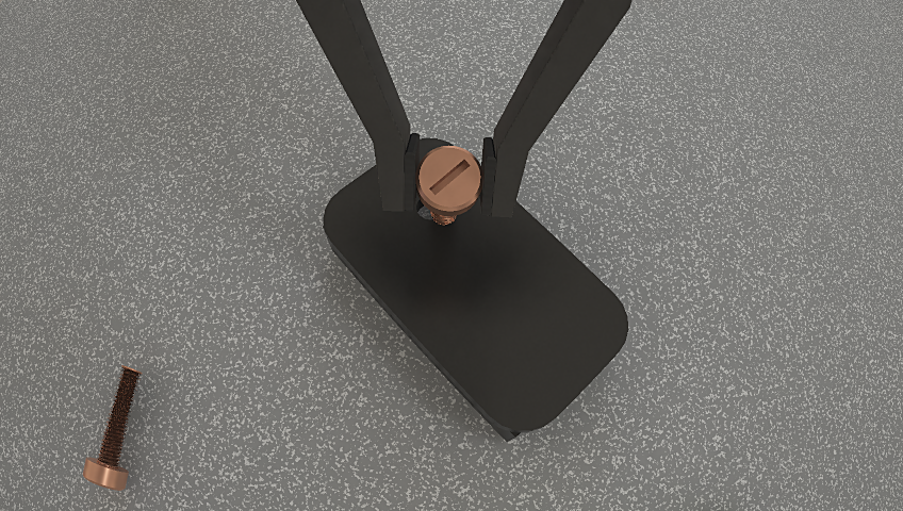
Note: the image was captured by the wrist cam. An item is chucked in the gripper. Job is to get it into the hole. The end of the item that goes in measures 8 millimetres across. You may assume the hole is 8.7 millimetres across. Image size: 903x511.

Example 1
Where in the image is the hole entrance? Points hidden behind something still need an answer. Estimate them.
(430, 207)
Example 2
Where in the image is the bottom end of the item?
(443, 212)
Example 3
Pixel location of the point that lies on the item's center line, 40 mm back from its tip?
(449, 177)
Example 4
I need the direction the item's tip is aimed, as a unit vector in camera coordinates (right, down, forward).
[-0.05, 0.12, 0.99]
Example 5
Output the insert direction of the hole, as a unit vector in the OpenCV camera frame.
[-0.04, 0.42, 0.91]
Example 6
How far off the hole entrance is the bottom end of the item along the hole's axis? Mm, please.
1.3 mm
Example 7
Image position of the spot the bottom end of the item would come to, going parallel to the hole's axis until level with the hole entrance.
(443, 214)
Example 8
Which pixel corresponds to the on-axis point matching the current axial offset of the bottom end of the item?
(430, 204)
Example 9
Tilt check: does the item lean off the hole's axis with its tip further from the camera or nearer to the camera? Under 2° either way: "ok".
Further
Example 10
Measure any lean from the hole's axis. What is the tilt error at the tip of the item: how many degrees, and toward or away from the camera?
18° away from the camera
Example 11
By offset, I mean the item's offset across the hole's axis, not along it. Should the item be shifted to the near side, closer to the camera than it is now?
No
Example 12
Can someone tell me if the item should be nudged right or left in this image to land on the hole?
It should be nudged left.
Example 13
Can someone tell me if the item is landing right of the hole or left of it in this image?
It's landing right of it.
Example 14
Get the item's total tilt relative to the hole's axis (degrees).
18°
